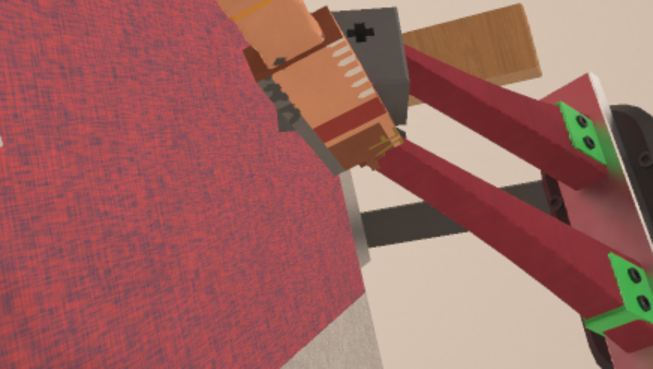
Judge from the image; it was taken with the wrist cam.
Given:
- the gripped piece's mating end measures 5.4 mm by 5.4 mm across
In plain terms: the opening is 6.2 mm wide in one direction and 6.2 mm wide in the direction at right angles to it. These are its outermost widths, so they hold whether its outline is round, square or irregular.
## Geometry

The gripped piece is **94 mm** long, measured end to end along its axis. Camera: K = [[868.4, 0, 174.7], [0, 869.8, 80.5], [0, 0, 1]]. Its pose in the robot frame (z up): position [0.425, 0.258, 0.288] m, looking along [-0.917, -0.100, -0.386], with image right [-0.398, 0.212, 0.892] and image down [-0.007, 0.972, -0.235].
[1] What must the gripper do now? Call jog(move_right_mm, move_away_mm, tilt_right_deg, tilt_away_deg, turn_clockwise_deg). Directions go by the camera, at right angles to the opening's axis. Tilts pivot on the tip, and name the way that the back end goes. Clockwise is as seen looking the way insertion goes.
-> jog(-3.1, 36.3, 14, 16, 17)

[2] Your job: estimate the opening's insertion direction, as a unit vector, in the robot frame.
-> [-0.75, 0.59, -0.31]

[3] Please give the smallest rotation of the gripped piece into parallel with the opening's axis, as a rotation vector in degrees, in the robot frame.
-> [-6, -15, -14]
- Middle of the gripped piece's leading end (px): (371, 158)
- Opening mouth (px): (360, 32)
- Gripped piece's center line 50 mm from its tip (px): (297, 52)
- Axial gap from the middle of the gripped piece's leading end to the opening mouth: 1.1 mm
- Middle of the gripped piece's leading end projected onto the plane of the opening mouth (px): (371, 161)
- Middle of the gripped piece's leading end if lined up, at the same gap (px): (360, 29)
